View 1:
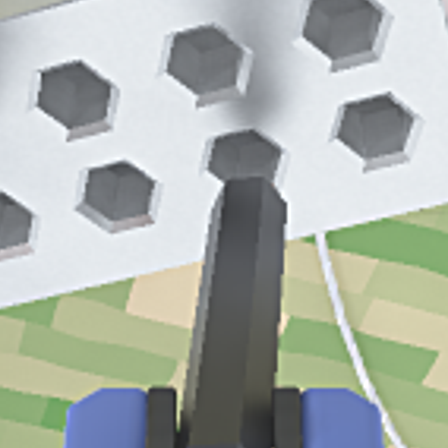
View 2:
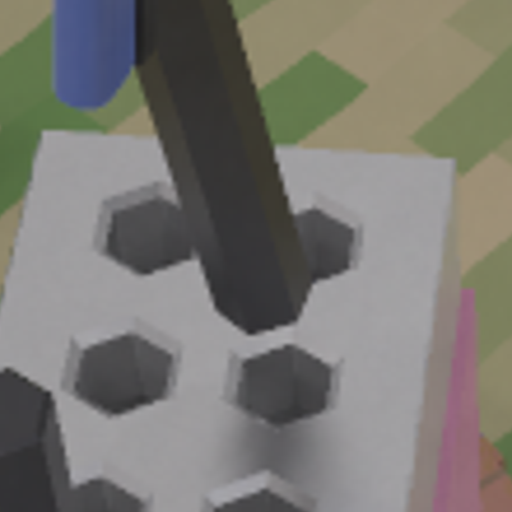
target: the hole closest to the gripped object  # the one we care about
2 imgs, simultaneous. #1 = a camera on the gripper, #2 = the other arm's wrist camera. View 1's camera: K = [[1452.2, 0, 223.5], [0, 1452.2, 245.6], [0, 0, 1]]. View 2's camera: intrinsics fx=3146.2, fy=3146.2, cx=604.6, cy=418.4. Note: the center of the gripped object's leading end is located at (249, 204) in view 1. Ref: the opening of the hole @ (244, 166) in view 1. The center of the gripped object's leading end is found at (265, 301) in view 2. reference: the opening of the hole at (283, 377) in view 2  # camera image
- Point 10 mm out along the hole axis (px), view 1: (242, 218)
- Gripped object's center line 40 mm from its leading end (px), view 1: (224, 431)
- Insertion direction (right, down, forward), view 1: [0.03, -0.63, 0.78]
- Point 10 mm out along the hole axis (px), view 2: (275, 307)
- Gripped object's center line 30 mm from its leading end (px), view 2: (191, 61)
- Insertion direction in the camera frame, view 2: [-0.02, 0.59, 0.81]
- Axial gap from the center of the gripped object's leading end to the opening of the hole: 9.3 mm
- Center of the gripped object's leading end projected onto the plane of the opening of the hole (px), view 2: (273, 366)
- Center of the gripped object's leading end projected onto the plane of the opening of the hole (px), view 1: (251, 156)

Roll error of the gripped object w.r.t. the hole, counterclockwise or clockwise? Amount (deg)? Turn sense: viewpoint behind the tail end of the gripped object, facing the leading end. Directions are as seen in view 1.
Clockwise, 10.1 degrees

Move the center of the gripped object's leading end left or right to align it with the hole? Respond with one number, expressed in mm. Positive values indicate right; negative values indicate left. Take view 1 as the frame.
-0.8

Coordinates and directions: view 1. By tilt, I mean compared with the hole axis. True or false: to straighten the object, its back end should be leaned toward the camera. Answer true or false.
false

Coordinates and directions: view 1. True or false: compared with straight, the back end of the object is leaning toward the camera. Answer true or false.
true

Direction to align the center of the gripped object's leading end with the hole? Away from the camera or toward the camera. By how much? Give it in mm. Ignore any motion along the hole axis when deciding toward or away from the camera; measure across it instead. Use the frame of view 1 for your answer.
Away, 1.4 mm

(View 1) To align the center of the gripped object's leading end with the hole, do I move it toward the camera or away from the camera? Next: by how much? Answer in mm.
Away, 1.4 mm

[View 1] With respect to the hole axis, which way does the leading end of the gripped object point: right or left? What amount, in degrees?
Right, 2.2 degrees

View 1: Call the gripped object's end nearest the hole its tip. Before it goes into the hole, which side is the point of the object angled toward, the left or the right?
It's angled toward the right.
